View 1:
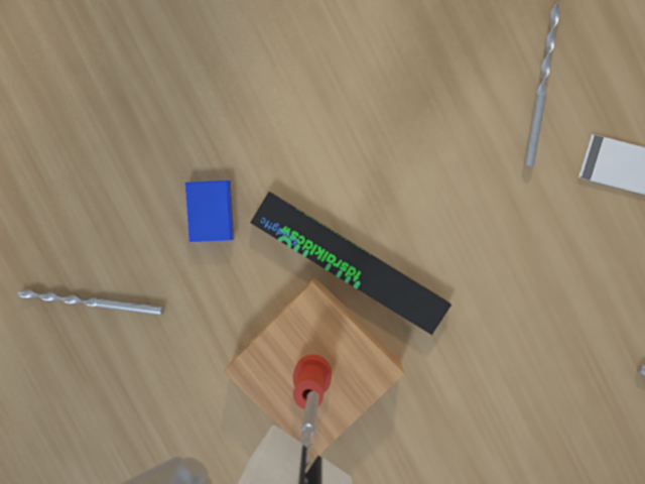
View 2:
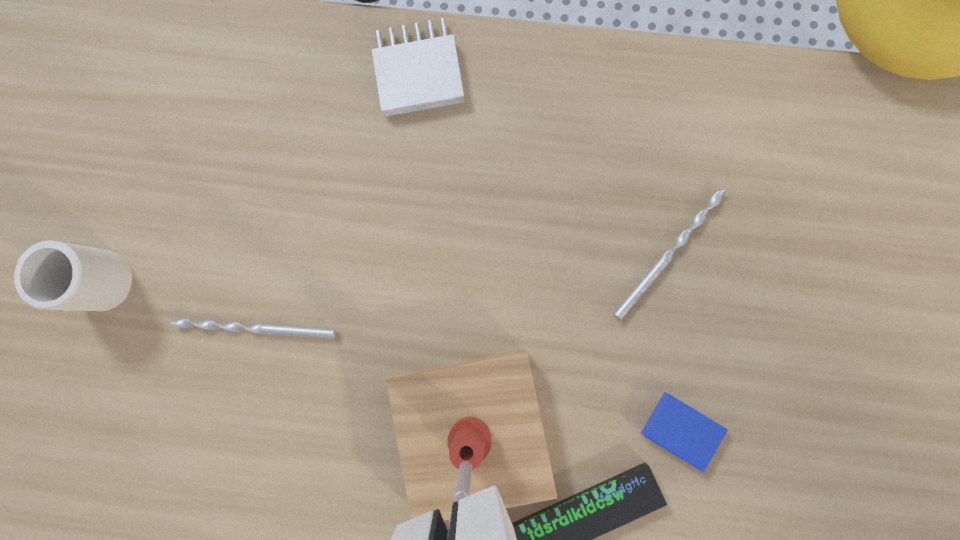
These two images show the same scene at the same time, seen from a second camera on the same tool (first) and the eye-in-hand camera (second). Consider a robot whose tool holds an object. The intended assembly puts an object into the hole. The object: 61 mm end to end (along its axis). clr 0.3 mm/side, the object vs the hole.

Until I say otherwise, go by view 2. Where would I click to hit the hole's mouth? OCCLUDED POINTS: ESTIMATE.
(466, 453)

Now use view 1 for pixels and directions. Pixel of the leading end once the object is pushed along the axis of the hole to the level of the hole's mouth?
(314, 390)

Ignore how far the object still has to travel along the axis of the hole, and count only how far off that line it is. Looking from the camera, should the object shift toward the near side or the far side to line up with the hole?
Far side

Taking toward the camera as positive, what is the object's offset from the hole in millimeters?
2.1 mm

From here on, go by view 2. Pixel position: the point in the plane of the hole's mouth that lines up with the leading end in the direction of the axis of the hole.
(467, 462)

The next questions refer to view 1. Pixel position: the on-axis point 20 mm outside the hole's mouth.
(302, 420)

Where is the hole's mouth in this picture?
(308, 395)

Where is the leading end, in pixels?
(313, 396)

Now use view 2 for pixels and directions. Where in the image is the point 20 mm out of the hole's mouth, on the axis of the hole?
(461, 469)

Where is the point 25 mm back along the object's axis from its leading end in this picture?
(461, 496)

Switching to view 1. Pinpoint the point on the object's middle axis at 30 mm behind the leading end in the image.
(307, 435)

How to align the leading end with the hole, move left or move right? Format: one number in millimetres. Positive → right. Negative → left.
-1.8

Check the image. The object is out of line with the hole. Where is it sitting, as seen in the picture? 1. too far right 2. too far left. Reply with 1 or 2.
1

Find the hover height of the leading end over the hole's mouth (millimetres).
5.8 mm

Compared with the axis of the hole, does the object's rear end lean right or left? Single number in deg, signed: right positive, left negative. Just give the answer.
0.6

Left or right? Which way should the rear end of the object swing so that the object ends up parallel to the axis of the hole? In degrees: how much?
left, 0.6 degrees

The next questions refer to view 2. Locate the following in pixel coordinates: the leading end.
(465, 467)

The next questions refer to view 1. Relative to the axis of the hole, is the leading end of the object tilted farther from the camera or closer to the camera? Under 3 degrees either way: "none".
none

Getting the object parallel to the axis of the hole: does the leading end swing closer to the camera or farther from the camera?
closer
